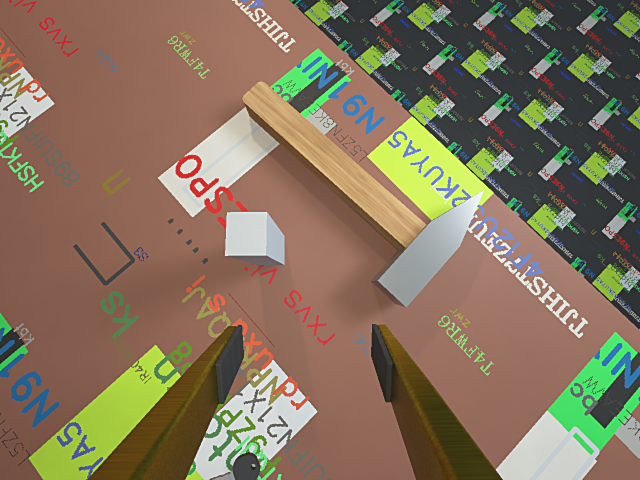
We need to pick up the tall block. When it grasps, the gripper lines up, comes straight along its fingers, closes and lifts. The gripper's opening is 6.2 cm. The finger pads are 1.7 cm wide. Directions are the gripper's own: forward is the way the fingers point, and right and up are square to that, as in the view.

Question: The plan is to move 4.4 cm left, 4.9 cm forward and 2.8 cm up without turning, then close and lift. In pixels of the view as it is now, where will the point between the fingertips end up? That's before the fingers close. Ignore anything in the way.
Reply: [241, 258]

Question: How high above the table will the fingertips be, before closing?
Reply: 5.7 cm

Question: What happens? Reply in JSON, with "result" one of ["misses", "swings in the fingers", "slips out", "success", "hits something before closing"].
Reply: {"result": "success"}
